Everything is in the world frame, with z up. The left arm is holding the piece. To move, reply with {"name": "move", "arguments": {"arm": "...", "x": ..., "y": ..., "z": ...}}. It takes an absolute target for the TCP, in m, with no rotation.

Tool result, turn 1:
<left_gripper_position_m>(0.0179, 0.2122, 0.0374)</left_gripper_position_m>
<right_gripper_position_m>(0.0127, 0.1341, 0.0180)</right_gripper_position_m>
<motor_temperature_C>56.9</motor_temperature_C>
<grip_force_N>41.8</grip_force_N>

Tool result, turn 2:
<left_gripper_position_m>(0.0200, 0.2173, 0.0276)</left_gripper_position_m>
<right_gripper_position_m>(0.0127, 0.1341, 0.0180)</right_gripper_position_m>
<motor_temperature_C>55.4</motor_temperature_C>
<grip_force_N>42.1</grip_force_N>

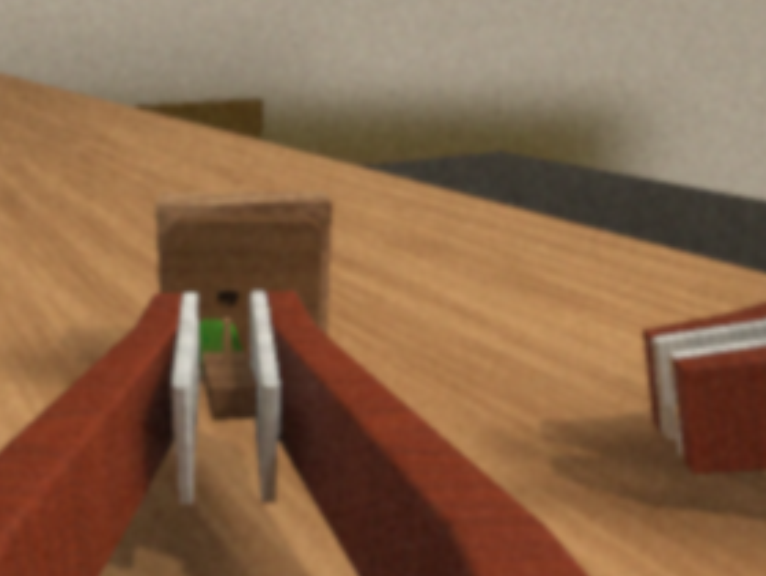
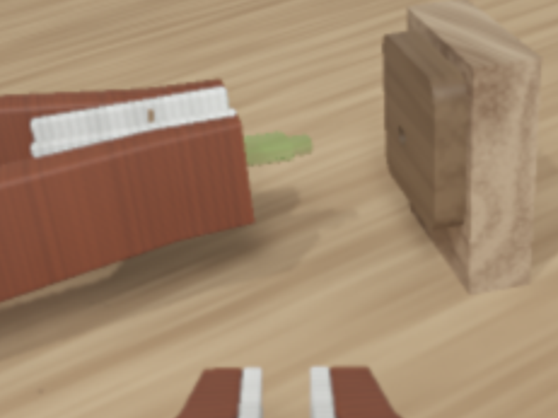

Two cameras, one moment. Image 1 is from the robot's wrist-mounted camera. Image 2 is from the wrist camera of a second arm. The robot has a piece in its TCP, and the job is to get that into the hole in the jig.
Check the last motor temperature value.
55.4 C
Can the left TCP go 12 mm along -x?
{"name": "move", "arguments": {"arm": "left", "x": 0.0080, "y": 0.2173, "z": 0.0276}}
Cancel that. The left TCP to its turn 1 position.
{"name": "move", "arguments": {"arm": "left", "x": 0.0179, "y": 0.2122, "z": 0.0374}}
